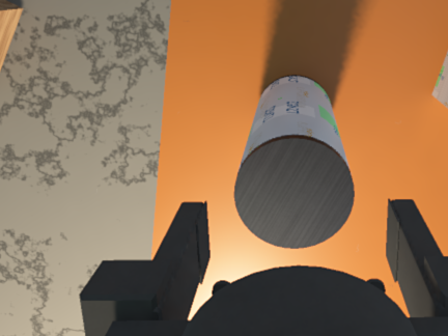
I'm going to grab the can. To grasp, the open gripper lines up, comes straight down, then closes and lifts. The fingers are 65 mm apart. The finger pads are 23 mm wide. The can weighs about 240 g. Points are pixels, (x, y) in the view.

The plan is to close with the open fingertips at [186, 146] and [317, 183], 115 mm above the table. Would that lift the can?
No.
